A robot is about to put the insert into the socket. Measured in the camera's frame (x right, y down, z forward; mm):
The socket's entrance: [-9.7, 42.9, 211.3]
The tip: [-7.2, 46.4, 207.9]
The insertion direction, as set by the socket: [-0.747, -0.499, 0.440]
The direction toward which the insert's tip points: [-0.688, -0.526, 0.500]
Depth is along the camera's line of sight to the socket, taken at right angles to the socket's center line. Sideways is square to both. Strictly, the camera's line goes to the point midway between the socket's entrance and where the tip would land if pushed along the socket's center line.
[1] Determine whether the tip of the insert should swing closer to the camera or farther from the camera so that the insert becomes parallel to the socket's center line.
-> closer
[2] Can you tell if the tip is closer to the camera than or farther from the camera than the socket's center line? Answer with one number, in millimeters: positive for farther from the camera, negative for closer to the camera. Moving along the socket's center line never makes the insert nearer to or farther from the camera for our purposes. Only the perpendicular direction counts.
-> -0.9
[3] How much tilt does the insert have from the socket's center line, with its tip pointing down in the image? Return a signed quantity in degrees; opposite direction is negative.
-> -4
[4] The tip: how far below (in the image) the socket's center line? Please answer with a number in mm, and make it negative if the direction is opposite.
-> +1.7
